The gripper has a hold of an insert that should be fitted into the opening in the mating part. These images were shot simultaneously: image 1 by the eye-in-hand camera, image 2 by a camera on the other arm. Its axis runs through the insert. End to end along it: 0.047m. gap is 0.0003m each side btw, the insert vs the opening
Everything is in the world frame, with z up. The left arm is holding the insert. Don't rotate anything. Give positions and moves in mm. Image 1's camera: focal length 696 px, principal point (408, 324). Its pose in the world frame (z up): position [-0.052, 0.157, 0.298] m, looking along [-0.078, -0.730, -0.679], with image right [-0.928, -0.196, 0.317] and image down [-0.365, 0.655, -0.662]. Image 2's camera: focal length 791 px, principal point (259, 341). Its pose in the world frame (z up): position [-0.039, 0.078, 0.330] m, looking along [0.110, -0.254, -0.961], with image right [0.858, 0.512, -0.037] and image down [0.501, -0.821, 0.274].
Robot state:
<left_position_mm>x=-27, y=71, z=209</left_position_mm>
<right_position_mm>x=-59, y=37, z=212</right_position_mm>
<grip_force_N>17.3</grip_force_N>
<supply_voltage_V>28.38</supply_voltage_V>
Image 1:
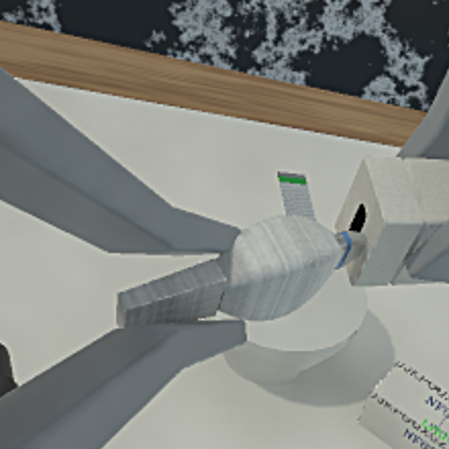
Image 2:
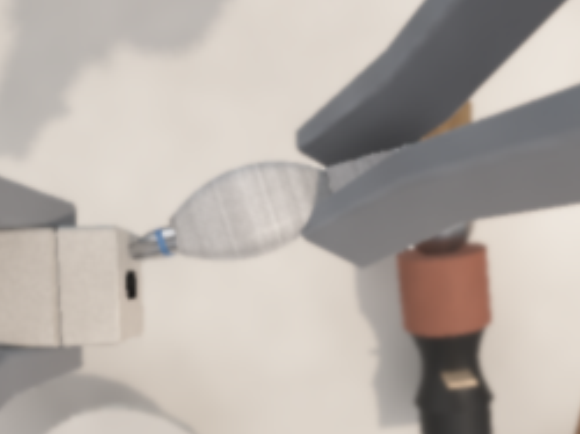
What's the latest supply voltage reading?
28.38 V
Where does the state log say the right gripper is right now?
x=-59, y=37, z=212
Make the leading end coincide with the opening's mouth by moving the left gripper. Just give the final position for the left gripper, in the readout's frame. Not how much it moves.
x=-25, y=67, z=210
